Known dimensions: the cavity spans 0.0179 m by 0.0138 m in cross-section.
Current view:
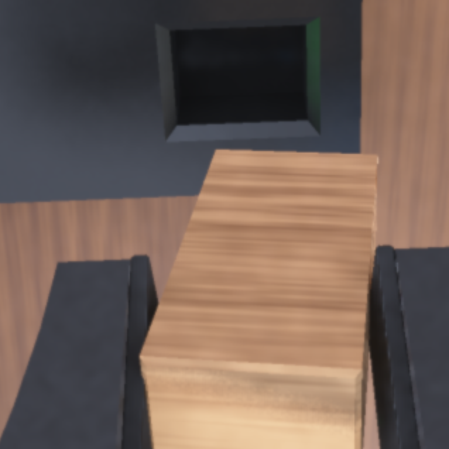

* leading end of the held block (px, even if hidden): (297, 203)
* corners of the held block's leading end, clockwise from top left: (221, 151), (372, 156), (371, 253), (227, 246)
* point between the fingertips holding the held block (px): (263, 287)
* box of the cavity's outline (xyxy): [168, 29, 308, 130]
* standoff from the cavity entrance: 28 mm
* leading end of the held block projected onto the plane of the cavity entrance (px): (286, 95)
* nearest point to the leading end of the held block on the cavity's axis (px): (240, 186)
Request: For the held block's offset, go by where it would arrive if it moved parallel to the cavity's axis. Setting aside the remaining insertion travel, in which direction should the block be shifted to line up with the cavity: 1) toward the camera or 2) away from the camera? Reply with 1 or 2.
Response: 1
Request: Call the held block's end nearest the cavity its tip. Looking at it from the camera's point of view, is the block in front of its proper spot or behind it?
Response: behind
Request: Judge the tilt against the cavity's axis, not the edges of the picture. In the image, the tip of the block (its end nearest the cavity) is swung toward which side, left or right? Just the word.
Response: right
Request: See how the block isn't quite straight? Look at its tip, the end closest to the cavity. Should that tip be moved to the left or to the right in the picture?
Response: Left
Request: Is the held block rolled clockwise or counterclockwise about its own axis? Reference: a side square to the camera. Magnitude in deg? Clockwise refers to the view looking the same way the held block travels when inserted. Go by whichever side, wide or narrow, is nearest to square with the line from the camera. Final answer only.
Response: counterclockwise, 11°
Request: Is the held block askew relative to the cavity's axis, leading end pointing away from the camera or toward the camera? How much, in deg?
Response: 0°
